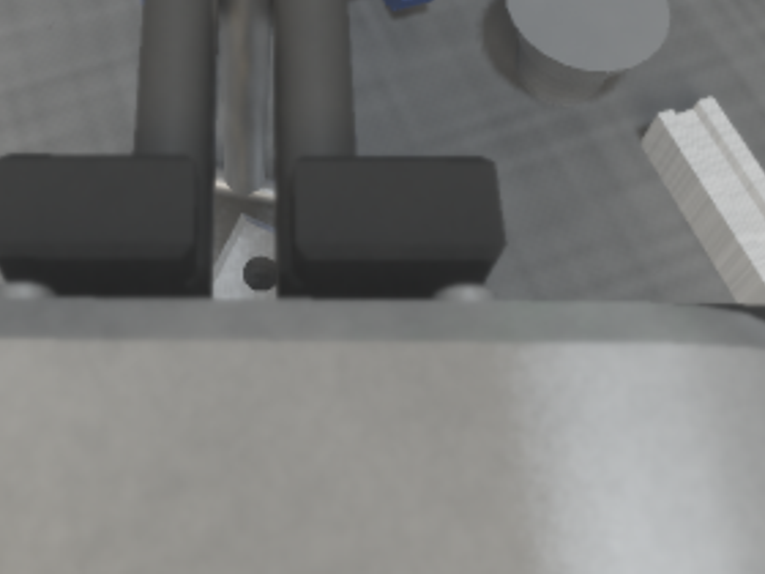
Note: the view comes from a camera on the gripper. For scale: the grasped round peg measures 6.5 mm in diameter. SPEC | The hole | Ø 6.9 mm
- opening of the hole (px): (261, 273)
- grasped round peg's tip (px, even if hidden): (244, 177)
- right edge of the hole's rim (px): (279, 274)
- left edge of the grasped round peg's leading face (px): (228, 177)
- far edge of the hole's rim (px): (261, 256)
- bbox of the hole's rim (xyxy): [242, 256, 279, 291]
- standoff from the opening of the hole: 40 mm
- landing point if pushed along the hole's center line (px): (244, 272)
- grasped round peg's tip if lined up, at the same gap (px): (264, 179)
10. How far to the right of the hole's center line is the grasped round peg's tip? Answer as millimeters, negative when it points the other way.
-3
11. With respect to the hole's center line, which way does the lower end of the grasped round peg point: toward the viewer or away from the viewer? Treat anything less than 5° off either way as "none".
none
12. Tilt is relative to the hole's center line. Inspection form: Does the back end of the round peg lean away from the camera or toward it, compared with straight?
The back end leans 3° toward the camera.
